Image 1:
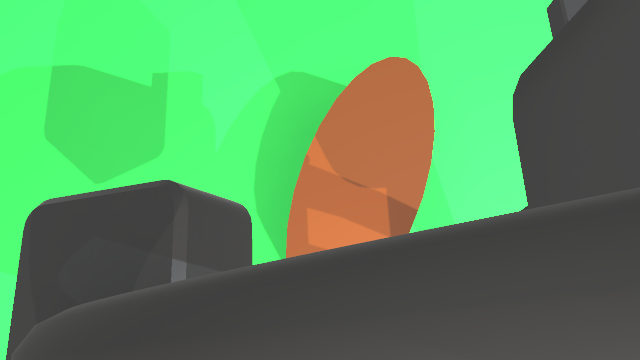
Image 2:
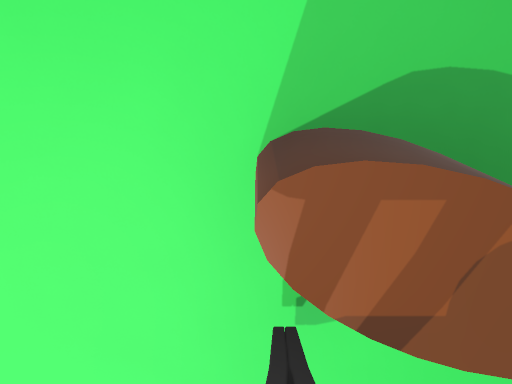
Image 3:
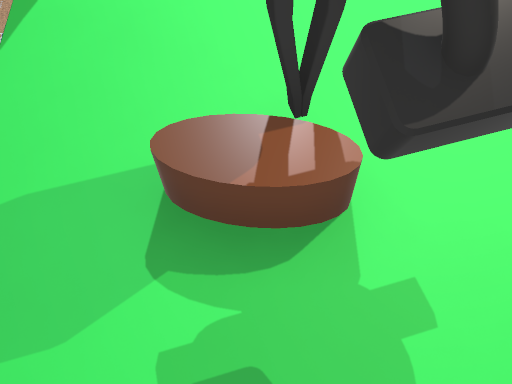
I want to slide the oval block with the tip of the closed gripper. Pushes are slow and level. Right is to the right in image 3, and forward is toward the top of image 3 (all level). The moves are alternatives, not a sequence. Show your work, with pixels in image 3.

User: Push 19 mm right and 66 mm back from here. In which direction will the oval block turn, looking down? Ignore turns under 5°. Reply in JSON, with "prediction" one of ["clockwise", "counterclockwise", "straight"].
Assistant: Center of mass: [255, 171]
Path: [297, 109] to [339, 196]
Looking along the push, its line passes 40 mm left of the center of mass.
Pushing on the left turns it clockwise.
Answer: {"prediction": "clockwise"}

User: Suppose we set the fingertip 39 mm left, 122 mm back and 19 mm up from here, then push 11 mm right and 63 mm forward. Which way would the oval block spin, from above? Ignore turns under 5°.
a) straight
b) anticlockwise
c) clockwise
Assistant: Center of mass: [255, 171]
Path: [226, 279] to [252, 164]
The line of the push goes through the center of mass.
That leaves almost no lever to turn it.
Answer: a

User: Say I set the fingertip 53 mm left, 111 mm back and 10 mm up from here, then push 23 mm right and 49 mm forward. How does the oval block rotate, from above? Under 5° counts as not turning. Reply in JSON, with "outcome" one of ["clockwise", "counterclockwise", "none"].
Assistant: Center of mass: [255, 171]
Path: [198, 266] to [248, 180]
The line of the push goes through the center of mass.
That leaves almost no lever to turn it.
Answer: {"outcome": "none"}
